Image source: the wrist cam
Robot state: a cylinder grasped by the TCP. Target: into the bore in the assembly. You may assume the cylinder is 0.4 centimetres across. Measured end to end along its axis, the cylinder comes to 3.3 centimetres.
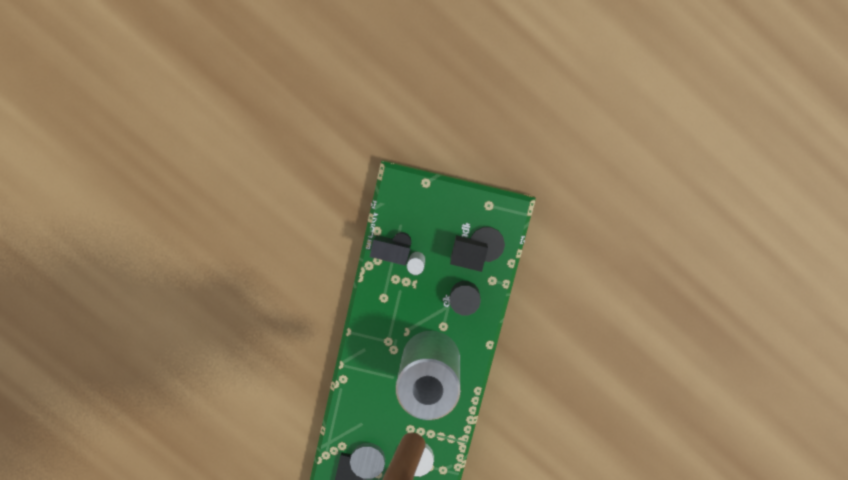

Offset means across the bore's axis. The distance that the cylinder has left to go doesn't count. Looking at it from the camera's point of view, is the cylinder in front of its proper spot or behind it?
behind

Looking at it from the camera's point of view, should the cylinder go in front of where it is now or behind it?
front

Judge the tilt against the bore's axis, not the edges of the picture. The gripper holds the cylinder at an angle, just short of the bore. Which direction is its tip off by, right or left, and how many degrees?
Right, 8 degrees

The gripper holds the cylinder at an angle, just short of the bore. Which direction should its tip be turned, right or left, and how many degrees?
Left, 8 degrees

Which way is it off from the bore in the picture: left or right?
Left

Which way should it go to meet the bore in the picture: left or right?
Right

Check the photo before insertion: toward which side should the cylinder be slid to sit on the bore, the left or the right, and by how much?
The right, 1 mm
